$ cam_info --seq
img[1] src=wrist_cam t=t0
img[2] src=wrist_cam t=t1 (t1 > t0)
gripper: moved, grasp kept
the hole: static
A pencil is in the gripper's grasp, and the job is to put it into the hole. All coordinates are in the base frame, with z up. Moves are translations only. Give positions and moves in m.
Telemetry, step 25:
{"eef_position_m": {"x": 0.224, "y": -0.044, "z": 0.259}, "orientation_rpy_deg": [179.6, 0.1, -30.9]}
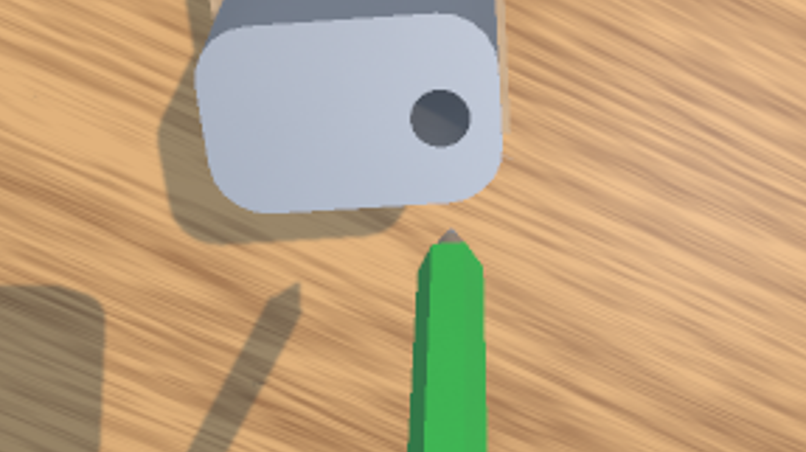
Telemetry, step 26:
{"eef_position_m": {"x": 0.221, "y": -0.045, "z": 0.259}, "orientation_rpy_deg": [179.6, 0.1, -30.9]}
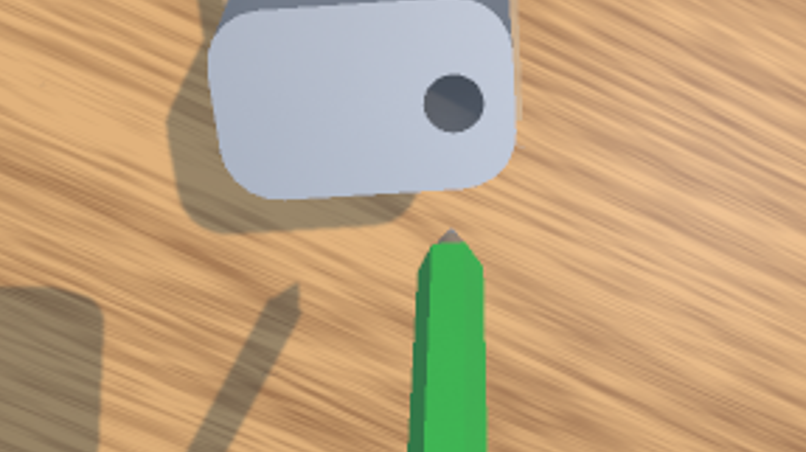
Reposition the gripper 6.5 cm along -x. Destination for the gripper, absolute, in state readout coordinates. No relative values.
{"x": 0.156, "y": -0.045, "z": 0.259}
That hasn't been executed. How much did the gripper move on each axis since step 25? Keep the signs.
{"x": -0.003, "y": -0.001, "z": 0.000}
